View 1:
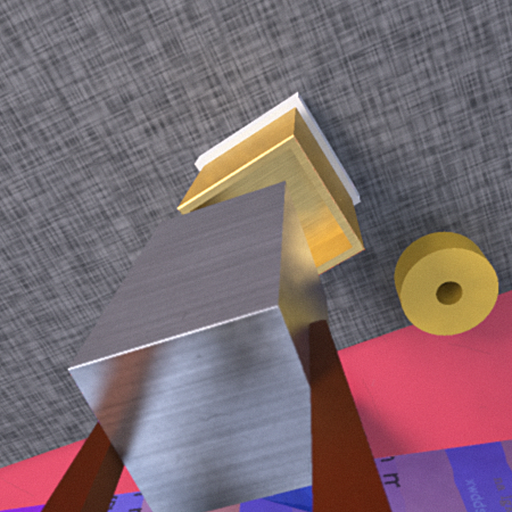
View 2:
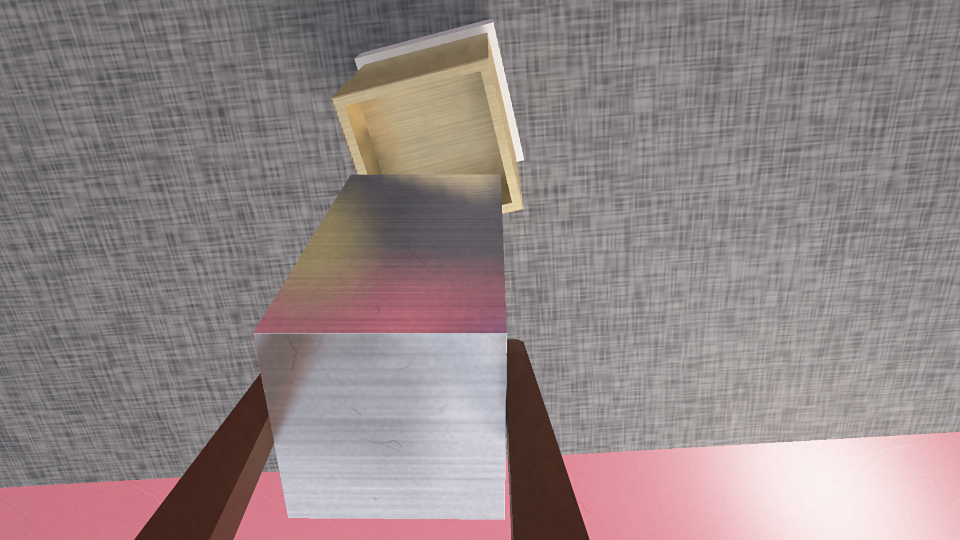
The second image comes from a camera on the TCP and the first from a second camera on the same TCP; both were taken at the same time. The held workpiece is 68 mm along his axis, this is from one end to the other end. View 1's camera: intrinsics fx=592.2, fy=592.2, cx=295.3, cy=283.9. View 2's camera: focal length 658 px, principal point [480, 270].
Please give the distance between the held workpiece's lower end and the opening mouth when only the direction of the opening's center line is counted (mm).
43 mm
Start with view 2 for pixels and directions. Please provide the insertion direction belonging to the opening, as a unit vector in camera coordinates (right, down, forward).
[0.00, -0.44, 0.90]
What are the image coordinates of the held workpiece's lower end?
[428, 243]
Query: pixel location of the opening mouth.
[431, 155]
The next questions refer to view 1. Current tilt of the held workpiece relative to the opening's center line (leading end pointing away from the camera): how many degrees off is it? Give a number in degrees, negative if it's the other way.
0
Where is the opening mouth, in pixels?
[272, 229]
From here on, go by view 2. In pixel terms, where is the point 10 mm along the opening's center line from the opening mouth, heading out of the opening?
[428, 166]
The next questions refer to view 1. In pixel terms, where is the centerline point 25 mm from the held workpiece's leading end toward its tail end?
[237, 303]
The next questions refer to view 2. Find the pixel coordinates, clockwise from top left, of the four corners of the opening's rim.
[344, 105], [480, 71], [512, 202], [386, 231]
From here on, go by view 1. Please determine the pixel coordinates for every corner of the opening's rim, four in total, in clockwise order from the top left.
[189, 211], [290, 148], [352, 247], [256, 301]
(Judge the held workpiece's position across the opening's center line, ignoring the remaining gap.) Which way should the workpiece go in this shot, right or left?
It should go right.
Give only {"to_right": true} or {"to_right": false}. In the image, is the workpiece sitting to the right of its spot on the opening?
{"to_right": false}
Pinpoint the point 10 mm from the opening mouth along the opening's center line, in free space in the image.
[270, 240]
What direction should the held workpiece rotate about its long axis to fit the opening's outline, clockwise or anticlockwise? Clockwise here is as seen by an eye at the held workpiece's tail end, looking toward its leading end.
Anticlockwise
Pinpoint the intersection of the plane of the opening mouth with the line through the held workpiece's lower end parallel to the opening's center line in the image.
[257, 208]
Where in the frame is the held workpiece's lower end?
[245, 260]
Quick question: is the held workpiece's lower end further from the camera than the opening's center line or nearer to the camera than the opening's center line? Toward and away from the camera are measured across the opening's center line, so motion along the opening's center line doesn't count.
Nearer
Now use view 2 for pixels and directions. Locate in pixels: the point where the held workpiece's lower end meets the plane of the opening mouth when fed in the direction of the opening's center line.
[439, 183]
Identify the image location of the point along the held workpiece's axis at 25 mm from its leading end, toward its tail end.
[418, 293]
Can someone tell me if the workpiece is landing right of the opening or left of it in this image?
It's landing right of it.
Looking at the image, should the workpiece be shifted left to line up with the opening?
Yes
